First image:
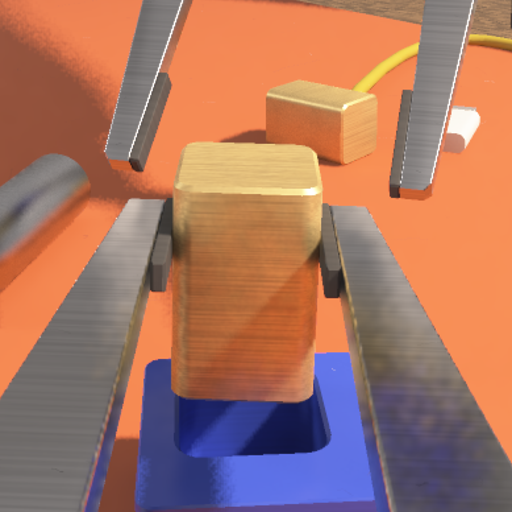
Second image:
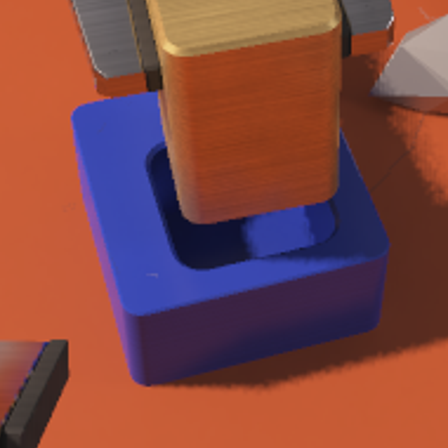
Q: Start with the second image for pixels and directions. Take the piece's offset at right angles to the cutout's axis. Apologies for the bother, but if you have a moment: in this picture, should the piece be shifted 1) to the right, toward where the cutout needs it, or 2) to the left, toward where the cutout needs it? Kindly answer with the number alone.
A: 2
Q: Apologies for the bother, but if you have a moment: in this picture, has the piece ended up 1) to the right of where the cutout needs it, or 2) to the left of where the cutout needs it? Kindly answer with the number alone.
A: 1
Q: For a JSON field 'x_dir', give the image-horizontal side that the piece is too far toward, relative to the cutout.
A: right
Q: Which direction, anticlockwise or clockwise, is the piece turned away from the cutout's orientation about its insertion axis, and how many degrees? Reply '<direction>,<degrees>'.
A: clockwise,4
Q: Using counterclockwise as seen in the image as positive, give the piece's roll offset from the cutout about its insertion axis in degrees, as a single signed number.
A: -4
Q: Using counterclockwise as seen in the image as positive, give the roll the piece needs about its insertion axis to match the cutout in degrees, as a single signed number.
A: 4
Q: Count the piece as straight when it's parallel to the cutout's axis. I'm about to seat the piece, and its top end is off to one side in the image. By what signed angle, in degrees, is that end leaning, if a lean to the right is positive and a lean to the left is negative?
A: -2°
